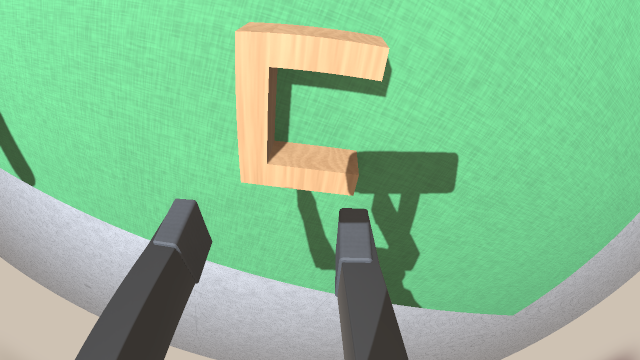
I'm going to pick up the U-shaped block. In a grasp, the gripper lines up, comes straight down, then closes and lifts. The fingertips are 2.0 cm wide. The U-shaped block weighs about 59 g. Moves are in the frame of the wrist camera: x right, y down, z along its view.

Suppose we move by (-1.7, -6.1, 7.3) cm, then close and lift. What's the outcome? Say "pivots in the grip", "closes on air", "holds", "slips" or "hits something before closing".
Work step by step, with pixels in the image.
Open fingertips: (227, 106) and (301, 106)
Their height above the table: 0.6 cm
Way in: clear.
The fingers overlap it by 2.0 cm from their tips.
Width at the pads: 1.9 cm
Once gripped, the pads press on it head-on.
Weight: about 59 g
Center of mass: (290, 111), 2.0 cm horizontally from the middle of where it's gripped
The pads can hold that.
Answer: holds
